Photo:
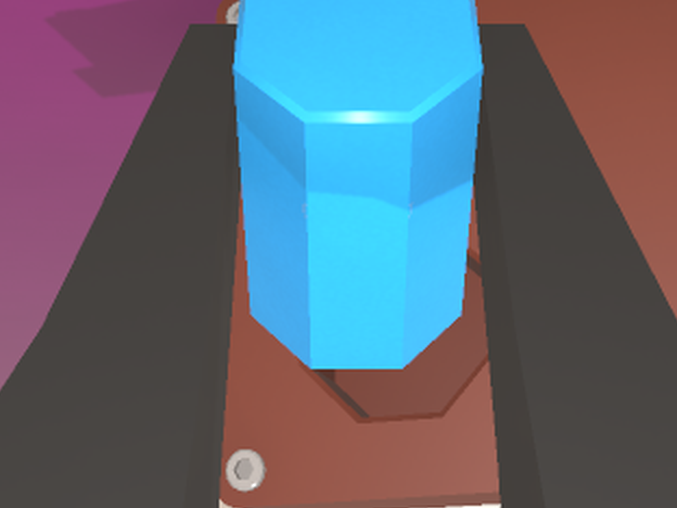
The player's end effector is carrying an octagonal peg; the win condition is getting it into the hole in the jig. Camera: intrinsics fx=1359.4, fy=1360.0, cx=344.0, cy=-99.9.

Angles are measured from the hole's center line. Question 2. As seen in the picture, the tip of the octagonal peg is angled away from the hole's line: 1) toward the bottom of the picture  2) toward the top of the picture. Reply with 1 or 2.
1
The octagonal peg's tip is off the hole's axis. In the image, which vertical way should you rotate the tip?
Up
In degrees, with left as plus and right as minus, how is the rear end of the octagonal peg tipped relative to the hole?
-11°
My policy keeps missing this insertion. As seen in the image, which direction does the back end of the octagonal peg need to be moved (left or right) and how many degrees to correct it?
Left, 11 degrees
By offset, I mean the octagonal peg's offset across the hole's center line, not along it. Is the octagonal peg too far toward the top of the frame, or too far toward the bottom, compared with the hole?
Too far toward the bottom
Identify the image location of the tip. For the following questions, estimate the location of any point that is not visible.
(355, 282)
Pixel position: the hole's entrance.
(394, 314)
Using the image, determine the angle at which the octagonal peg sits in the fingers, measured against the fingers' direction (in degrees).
90°
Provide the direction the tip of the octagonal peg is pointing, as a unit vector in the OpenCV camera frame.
[0.00, 0.79, 0.61]
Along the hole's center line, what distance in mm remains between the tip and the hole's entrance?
Hard to tell from nearly end-on: about 36 to 61 mm. A side view would help.
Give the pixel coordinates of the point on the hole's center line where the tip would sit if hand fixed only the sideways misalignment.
(338, 258)
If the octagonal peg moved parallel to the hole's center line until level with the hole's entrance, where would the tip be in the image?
(409, 334)
